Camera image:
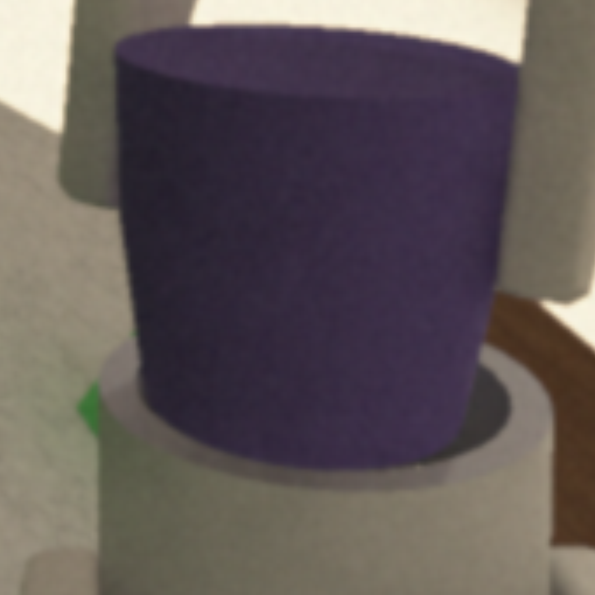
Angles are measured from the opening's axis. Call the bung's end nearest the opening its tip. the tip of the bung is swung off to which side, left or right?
left

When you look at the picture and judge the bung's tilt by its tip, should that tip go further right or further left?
The tip should go further right.

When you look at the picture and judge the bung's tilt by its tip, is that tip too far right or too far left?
The tip is too far left.

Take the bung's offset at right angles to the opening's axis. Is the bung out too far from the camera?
No

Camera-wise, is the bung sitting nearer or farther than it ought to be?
nearer

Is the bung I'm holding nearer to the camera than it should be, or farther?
It's nearer than it should be.

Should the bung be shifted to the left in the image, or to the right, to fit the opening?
It should be shifted to the right.

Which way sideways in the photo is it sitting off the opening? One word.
left

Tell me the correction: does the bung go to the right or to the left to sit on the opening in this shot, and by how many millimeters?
To the right, 1.5 millimeters
